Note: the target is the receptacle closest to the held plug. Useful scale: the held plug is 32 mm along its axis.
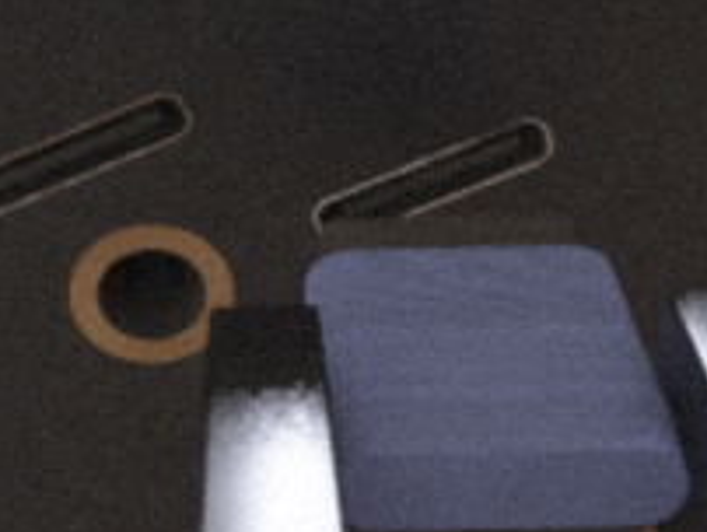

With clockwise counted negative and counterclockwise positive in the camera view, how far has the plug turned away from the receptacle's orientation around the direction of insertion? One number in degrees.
-24°
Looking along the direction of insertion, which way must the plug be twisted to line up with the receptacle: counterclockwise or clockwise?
counterclockwise
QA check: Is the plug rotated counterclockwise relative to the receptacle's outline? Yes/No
No
